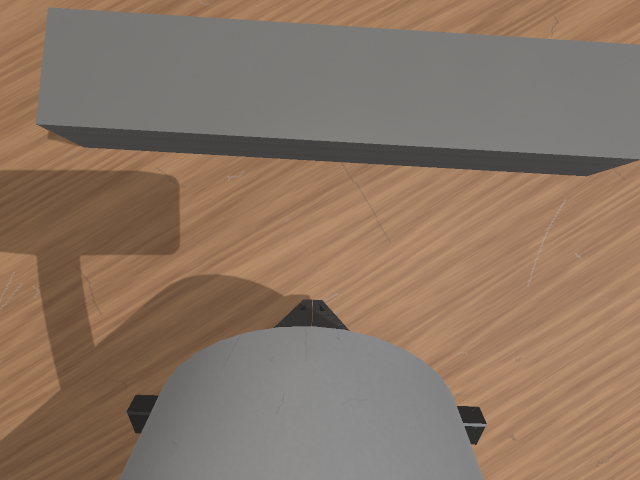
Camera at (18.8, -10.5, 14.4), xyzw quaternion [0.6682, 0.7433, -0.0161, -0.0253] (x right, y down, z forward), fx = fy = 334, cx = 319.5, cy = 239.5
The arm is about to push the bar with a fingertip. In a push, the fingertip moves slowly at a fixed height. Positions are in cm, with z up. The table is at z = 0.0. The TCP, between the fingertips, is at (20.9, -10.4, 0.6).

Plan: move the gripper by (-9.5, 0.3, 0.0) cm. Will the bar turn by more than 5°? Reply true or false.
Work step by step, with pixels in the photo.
The push goes from (312, 311) to (344, 88).
In the photo, it goes mostly up.
The center of mass is at (342, 99). Projected to the push's height, it's at (341, 107).
The push's line passes through the center of mass.
Pushing up, through the center of mass, slides it with almost no turn.
Answer: false
